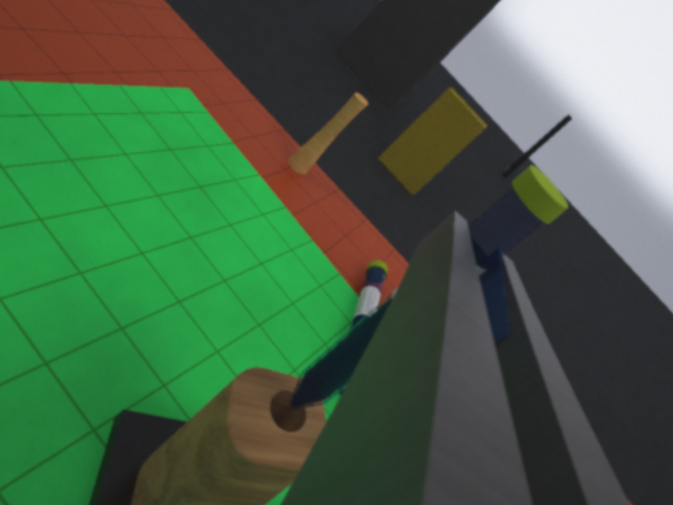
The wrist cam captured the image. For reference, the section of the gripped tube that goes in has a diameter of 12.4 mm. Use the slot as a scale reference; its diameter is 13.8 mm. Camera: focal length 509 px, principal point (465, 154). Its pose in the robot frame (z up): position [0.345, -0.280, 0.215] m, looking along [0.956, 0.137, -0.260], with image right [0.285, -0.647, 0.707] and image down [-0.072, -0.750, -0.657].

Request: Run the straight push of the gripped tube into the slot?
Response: Yes. It's lined up and straight, so push it straight in.

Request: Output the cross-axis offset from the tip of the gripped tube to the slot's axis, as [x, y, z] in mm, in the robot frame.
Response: [0.2, -0.5, 0.0]

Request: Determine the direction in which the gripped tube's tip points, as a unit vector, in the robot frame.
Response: [0.00, 0.00, -1.00]

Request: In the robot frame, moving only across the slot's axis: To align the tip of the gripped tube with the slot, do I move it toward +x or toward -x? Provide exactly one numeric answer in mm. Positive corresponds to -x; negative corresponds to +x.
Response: 0

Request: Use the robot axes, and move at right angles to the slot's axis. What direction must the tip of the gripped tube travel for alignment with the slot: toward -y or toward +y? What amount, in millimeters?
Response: 0 mm

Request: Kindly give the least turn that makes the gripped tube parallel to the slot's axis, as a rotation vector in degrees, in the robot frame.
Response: [0, 0, 0]
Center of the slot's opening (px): (288, 410)
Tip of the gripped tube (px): (293, 404)
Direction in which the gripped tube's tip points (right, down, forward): [-0.71, 0.66, 0.26]
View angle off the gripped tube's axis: 45 deg
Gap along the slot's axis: 3 mm
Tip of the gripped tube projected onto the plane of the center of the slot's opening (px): (287, 409)
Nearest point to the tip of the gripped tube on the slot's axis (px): (294, 405)
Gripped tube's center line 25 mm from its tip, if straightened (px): (343, 361)
